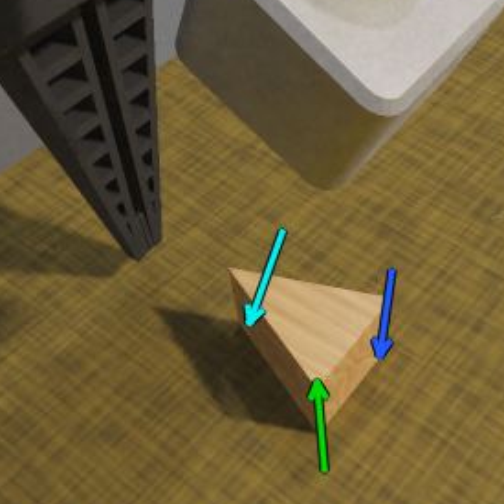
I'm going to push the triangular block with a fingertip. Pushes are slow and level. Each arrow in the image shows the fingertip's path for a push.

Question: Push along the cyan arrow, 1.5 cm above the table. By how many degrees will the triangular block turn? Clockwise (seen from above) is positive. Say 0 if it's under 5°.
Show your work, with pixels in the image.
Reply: The push goes from (282, 231) to (249, 322).
In the image, it goes mostly down.
The center of mass is at (312, 343).
The push's line passes left of the center of mass.
Pushing down, left of the center of mass, turns it counterclockwise.
Answer: -33
